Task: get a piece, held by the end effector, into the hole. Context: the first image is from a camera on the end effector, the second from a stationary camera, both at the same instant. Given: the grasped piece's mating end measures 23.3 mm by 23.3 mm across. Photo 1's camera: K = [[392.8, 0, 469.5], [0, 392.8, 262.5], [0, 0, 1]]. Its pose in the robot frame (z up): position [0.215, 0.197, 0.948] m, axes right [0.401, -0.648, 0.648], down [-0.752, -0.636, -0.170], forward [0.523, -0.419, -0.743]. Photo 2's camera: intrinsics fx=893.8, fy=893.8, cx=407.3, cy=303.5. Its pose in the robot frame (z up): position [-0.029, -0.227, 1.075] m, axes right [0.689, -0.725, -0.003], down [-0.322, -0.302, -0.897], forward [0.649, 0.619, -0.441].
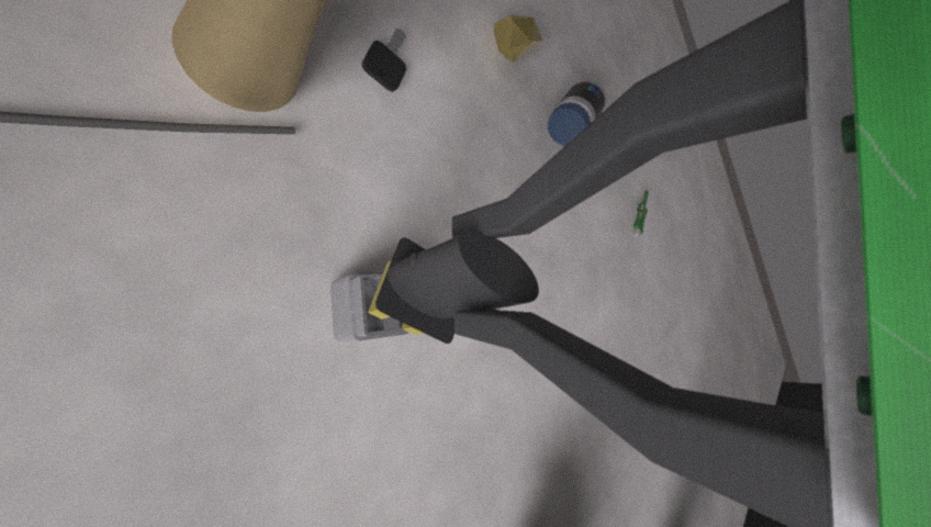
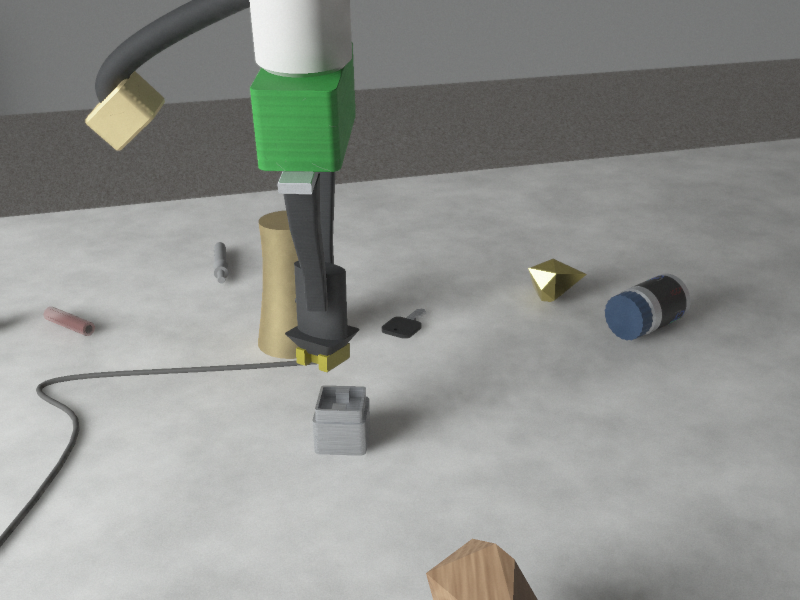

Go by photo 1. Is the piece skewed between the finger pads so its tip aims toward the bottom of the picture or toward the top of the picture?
down
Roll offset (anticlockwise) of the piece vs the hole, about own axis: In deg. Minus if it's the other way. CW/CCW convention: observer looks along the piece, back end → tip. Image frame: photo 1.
-29
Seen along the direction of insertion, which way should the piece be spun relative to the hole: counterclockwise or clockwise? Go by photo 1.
It should be spun counterclockwise.
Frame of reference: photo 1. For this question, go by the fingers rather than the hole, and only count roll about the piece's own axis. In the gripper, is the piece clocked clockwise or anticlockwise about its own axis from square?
clockwise
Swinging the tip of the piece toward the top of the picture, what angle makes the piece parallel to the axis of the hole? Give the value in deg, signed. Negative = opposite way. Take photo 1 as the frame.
3
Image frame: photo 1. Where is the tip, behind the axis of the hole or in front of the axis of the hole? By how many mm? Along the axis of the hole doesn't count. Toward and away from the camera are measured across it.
in front, 9.6 mm
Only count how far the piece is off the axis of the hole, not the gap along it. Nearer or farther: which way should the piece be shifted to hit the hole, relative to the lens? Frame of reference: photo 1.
Farther
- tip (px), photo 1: (400, 298)
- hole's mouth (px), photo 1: (389, 303)
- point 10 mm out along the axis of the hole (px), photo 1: (400, 301)
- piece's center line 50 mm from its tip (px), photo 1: (477, 275)
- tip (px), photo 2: (323, 361)
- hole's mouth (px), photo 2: (340, 398)
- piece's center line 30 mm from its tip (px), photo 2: (321, 316)
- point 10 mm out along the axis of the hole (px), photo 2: (340, 384)
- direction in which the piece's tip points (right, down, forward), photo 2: [0.00, 0.92, 0.39]
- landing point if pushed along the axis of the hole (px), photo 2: (325, 397)
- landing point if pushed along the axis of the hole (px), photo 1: (371, 304)
